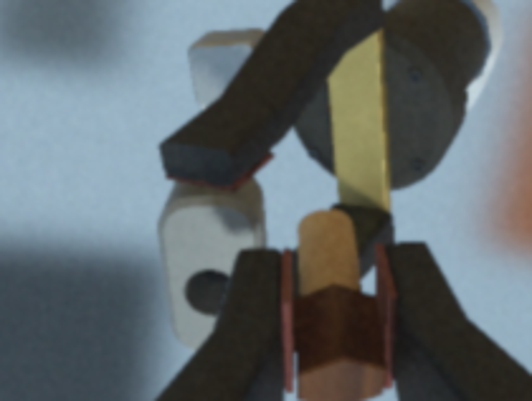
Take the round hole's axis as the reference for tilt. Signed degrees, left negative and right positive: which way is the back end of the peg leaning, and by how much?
+3.7°
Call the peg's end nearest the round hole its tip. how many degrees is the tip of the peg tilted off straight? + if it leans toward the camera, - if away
+18.7°
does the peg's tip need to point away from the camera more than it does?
yes
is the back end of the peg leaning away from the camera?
yes
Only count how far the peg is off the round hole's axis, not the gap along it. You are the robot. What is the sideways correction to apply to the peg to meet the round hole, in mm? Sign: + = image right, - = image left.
-23.9 mm
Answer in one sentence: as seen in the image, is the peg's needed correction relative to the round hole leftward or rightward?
Its needed correction is leftward.
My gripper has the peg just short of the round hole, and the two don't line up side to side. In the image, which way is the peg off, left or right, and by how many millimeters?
Right, 23.9 mm
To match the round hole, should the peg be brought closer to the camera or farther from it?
Farther
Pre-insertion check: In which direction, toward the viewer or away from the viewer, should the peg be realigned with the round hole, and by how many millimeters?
Away from the viewer, 21.5 mm
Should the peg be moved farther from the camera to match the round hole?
Yes
